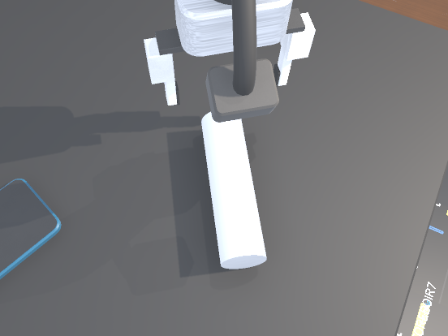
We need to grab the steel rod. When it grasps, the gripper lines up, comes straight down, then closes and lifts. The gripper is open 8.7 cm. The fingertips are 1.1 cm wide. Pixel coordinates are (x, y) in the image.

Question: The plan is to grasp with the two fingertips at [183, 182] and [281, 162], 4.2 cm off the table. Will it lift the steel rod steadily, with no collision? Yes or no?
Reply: No
